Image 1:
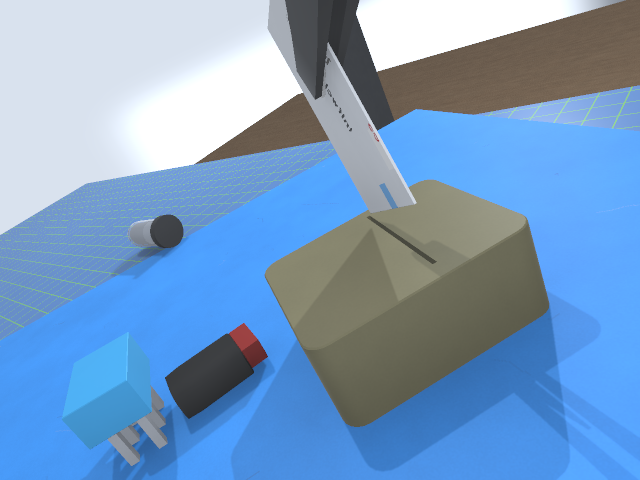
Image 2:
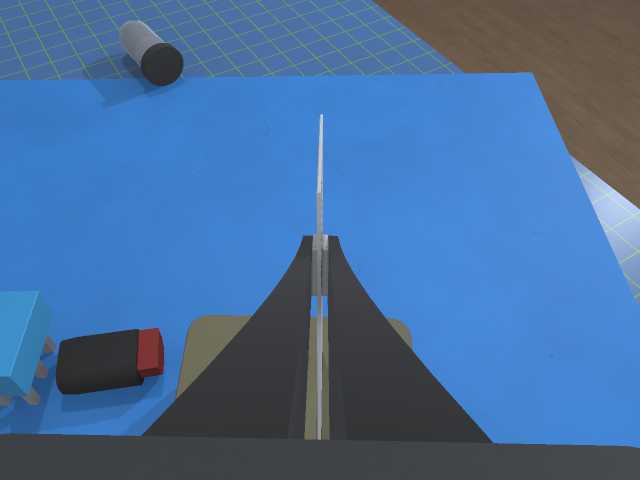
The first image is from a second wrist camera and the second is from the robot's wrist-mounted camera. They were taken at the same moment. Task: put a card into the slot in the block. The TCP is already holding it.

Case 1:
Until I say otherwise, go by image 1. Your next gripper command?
Swing the card's top 7 degrees right and 20 degrees to the near side, pivoting on its tip. Shift the card 1.5 mm left and 4.0 mm to the far side. Then push it straight in.
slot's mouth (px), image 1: [396, 236]
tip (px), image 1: [390, 209]
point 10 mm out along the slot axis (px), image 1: [388, 214]
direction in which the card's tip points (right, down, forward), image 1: [0.49, 0.87, 0.06]
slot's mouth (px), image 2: [319, 399]
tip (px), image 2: [320, 395]
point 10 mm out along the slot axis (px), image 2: [319, 387]
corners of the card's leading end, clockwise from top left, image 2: [319, 343], [322, 343], [320, 460], [317, 460]
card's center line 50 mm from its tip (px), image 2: [320, 266]
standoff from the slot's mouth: 13.5 mm
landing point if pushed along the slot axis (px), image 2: [319, 411]
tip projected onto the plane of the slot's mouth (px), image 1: [402, 239]
